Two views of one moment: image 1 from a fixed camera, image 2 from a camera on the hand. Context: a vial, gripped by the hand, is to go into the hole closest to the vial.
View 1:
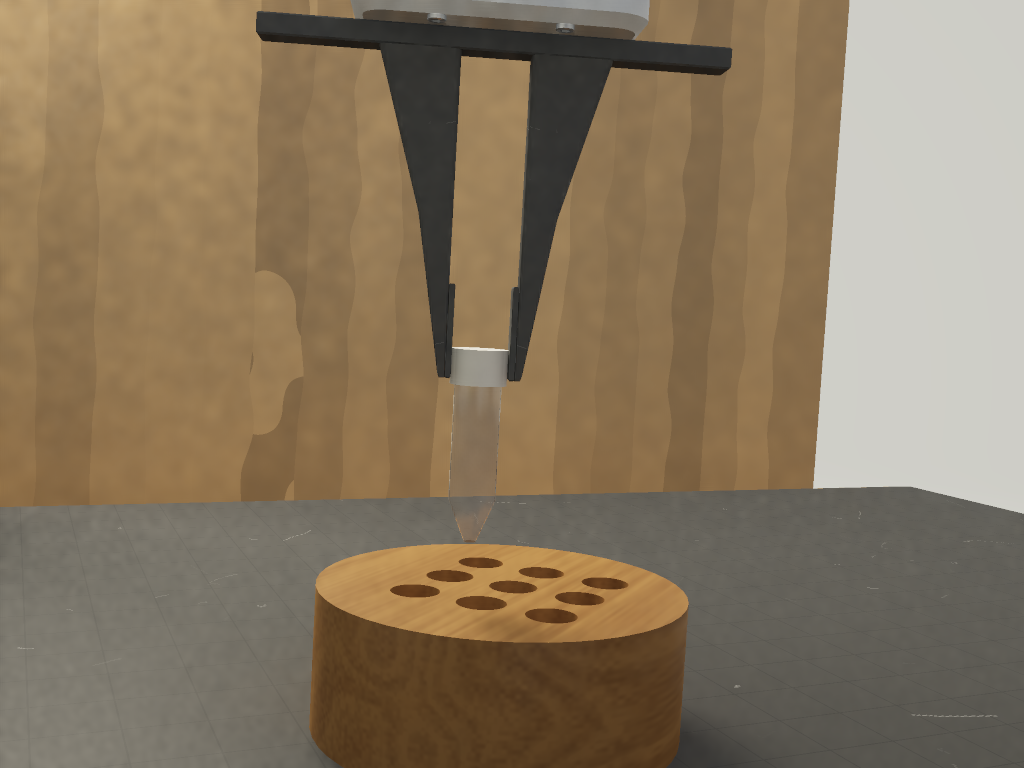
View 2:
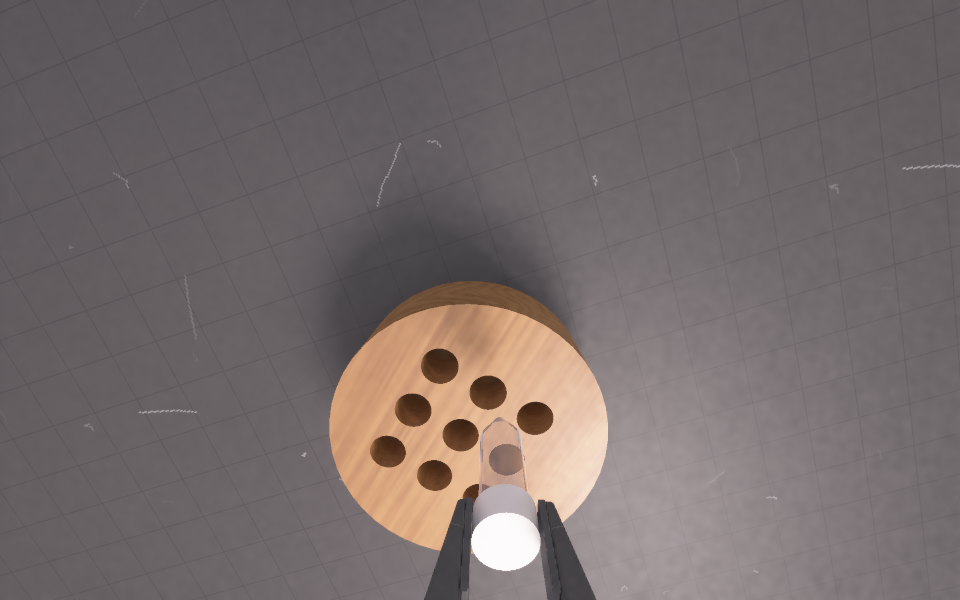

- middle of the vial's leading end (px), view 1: x=469, y=541
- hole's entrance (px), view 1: x=481, y=602
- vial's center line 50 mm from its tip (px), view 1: x=478, y=368
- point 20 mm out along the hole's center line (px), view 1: x=485, y=534
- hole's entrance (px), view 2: x=488, y=392
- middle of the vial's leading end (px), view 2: x=499, y=421
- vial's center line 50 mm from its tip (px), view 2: x=505, y=524
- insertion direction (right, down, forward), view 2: [0.01, -0.25, 0.97]
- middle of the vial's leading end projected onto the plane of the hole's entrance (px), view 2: x=498, y=398
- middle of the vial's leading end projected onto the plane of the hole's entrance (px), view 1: x=466, y=600
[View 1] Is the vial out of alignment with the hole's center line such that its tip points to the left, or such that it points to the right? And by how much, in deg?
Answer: 0°
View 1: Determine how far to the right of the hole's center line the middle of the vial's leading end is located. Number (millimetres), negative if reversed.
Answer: -4.4
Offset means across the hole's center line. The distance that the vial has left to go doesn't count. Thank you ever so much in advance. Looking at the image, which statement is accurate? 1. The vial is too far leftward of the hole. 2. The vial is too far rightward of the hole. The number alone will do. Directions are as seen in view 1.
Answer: 1
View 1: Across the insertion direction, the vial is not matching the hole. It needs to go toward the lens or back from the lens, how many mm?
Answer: Toward the lens, 2.2 mm.
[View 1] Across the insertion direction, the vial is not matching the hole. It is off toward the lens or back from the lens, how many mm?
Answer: Back from the lens, 2.2 mm.
